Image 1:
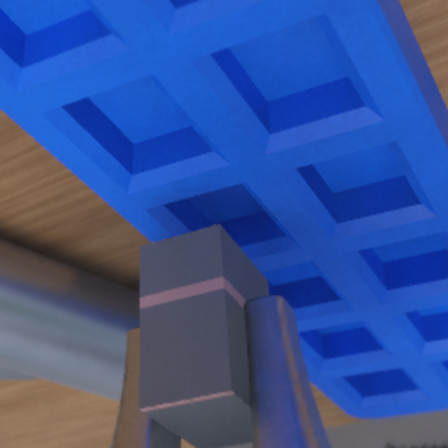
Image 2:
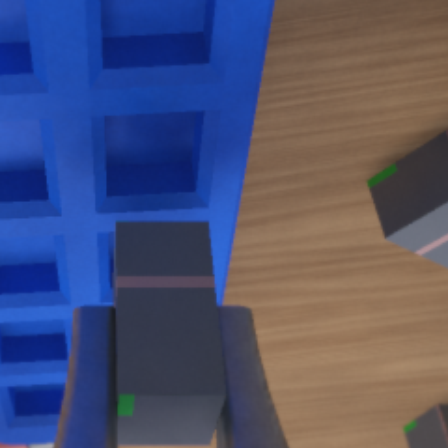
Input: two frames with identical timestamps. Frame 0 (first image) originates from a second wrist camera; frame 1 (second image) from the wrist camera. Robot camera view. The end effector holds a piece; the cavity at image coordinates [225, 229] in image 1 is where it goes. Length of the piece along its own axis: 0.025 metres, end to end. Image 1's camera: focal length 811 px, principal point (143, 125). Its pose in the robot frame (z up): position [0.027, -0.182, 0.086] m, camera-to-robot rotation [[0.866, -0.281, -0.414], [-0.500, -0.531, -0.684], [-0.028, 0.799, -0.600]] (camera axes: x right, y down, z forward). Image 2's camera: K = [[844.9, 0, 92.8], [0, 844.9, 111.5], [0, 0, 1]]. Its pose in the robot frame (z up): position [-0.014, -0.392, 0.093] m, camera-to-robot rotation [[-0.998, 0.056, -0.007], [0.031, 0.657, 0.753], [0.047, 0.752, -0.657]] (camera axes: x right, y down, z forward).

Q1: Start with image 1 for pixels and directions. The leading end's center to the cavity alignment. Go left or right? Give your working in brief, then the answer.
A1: Leading end at (205, 263), cavity at (225, 229)
Gap along the axis ≈ 10.2 mm
Pushed straight in, it lands at (204, 206)
Its miss has a component of 20.5 px left
Scale that way ≈ 6.07 px/mm
Offset = 20.5 / 6.07 = 3.4 mm
Final answer: right

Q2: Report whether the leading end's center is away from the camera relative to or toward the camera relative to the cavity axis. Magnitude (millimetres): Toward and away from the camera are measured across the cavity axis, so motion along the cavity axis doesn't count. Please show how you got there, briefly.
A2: Image 1: leading end at (205, 263), cavity at (225, 229)
Image 2: leading end at (158, 254), cavity at (154, 165)
Let g be the gap along the axis, d the offset away from image 1's camera, and s the offset to the right in image 1
s ≈ -3.4 mm
In image 1 it looks 5.1 mm out along the axis: 0.87 g + 0.49 d + 0.01 s = 5.1
In image 2 it looks 13.2 mm out along the axis: 0.8 g - 0.52 d - 0.31 s = 13.2
Solving: g = 10.2 mm, d = -7.7 mm
Final answer: 7.7 mm toward

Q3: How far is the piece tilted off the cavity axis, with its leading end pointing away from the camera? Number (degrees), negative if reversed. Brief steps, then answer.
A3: If it were straight, the piece would be seen about 63° from end-on
It's seen about 60° from end-on
Its back end leans 63 - 60 = 3° toward the camera, so its leading end points away from the camera
Final answer: 3
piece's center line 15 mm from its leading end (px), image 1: (210, 355)
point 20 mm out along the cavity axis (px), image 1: (229, 343)
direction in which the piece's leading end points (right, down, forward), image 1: [0.00, -0.77, 0.64]
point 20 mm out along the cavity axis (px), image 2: (168, 284)
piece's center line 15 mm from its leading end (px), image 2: (163, 351)
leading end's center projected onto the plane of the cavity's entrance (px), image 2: (151, 198)

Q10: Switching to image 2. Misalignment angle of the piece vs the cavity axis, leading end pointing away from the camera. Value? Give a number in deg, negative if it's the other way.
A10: -1
